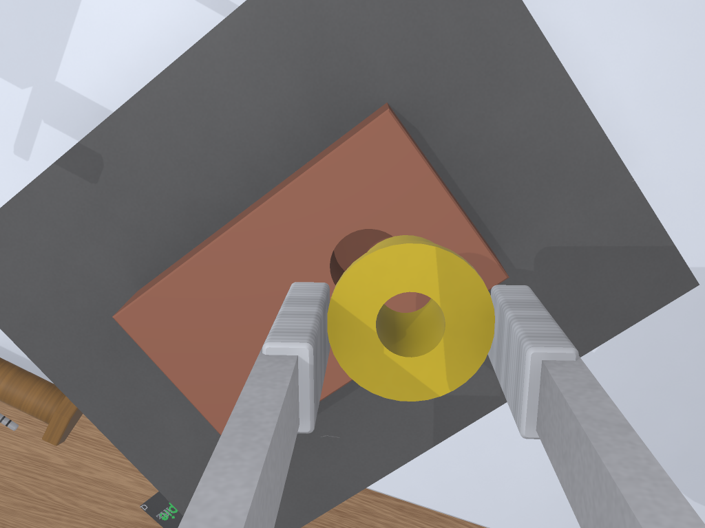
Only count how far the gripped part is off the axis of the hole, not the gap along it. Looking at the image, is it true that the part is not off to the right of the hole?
No

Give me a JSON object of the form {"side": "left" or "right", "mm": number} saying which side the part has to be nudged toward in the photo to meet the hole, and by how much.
{"side": "left", "mm": 8}

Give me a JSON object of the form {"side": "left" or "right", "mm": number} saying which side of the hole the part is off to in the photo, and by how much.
{"side": "right", "mm": 8}

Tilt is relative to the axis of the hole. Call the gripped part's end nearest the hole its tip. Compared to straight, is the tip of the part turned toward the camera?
No

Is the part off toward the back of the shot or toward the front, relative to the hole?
Toward the front

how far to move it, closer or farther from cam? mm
farther, 9 mm
